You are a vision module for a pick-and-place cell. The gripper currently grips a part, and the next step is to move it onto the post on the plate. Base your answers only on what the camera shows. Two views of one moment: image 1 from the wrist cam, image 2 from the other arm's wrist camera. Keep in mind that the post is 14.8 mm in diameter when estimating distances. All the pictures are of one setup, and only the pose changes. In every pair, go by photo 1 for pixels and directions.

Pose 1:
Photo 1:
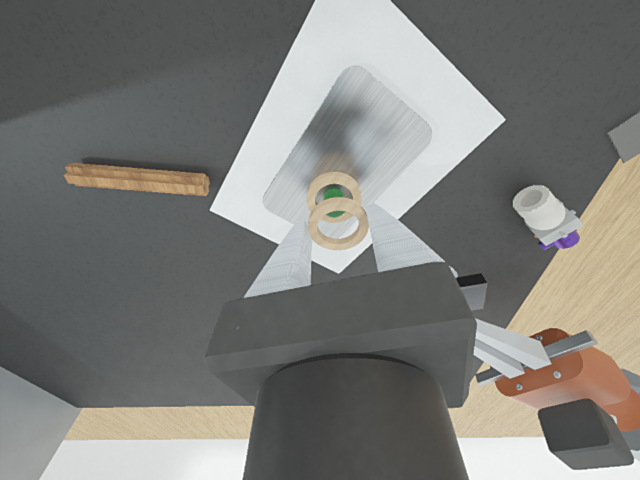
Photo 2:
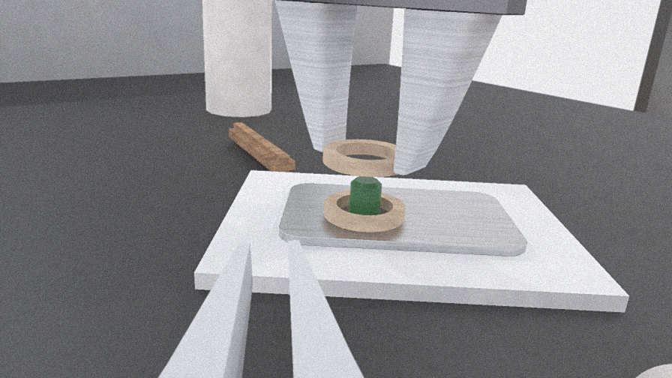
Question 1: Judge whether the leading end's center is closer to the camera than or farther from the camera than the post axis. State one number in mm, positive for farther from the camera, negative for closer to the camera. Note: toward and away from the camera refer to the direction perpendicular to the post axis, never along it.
3.2

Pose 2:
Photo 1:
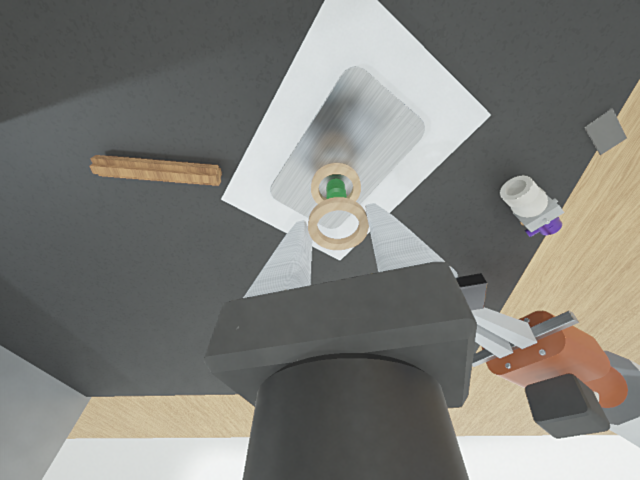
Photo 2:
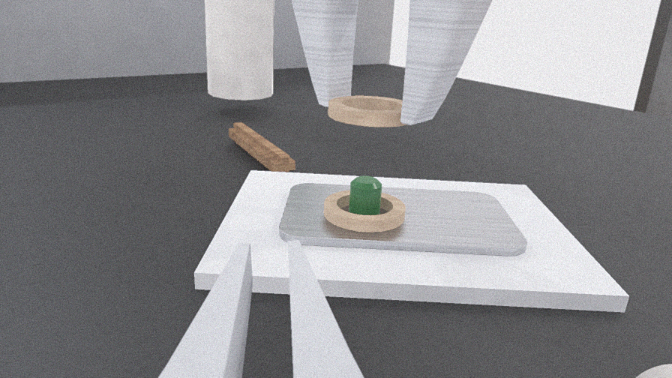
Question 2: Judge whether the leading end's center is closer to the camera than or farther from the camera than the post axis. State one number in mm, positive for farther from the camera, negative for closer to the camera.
0.0

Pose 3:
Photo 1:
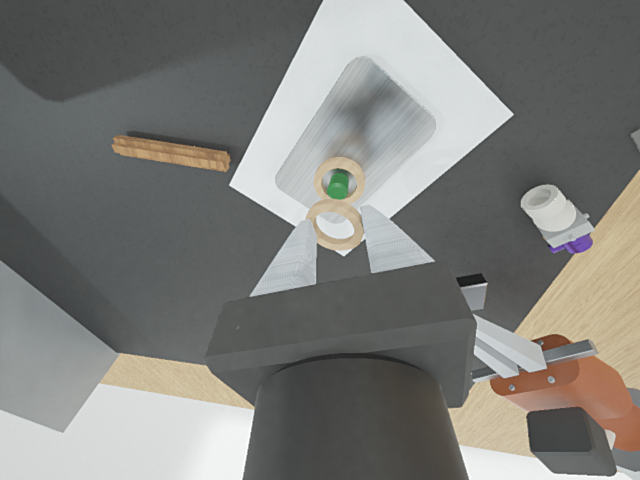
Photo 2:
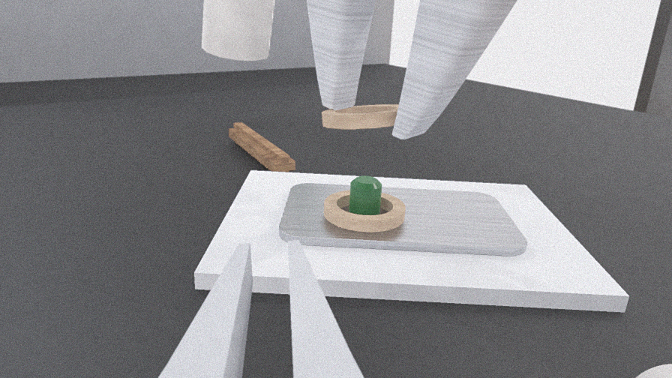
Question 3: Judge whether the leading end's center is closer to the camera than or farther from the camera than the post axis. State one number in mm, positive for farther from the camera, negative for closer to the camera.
4.0

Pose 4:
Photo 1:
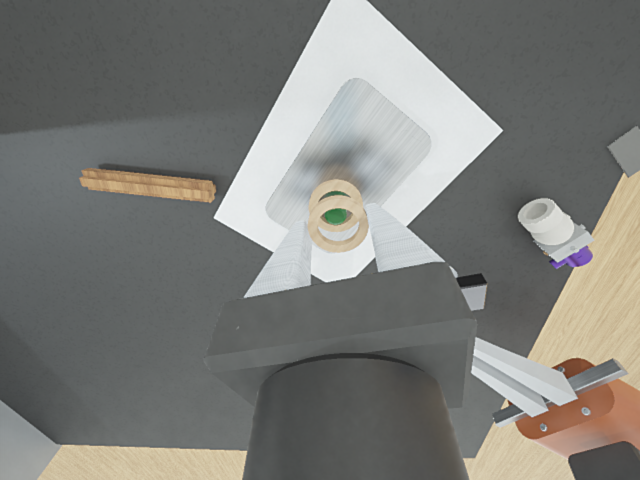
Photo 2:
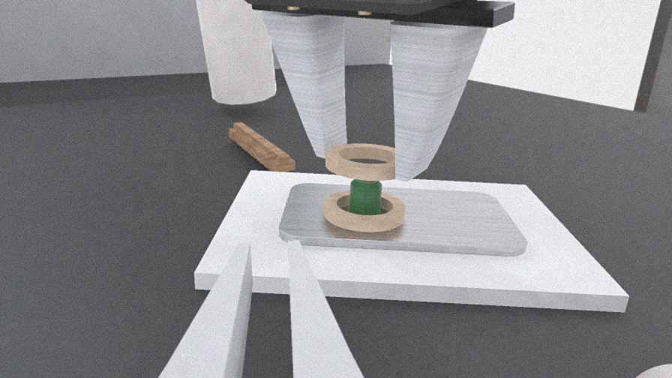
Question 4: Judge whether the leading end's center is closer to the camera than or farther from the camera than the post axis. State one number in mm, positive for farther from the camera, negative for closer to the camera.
1.4

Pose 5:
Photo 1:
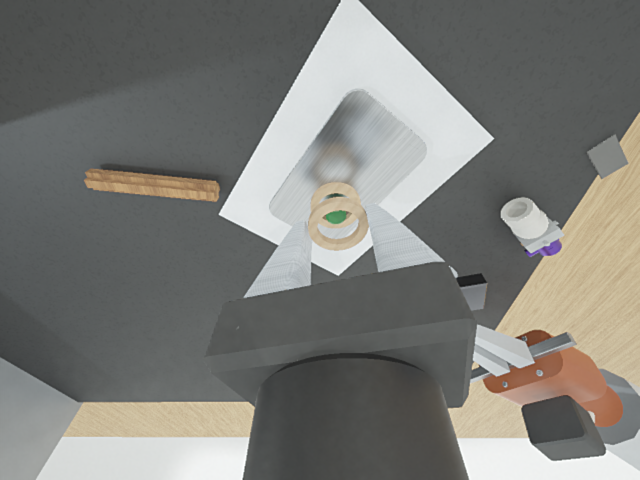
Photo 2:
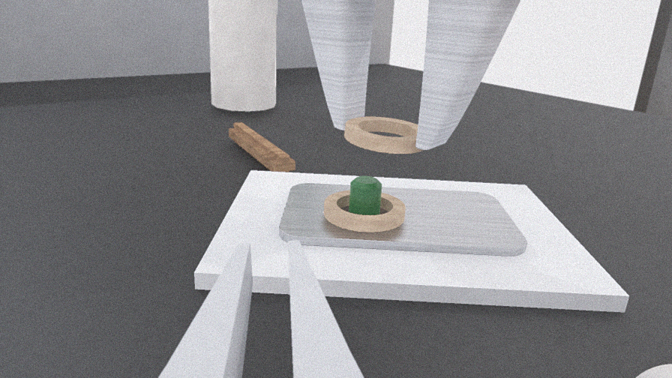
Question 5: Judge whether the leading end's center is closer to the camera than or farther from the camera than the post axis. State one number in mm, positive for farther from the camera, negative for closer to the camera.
-9.2

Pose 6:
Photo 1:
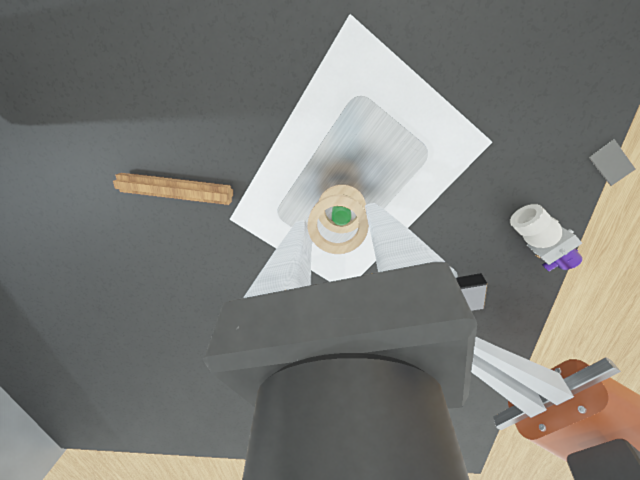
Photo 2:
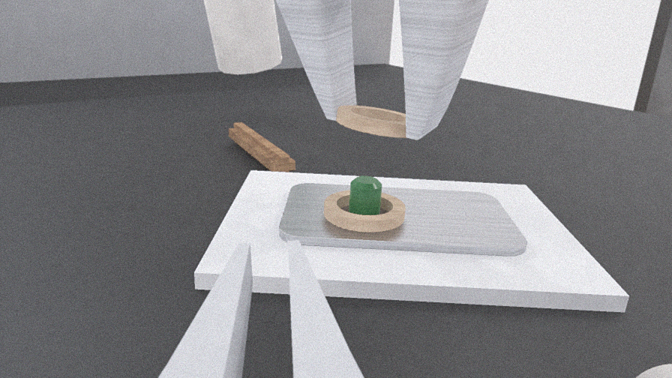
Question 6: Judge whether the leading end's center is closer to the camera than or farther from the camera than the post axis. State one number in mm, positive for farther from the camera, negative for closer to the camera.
-5.8
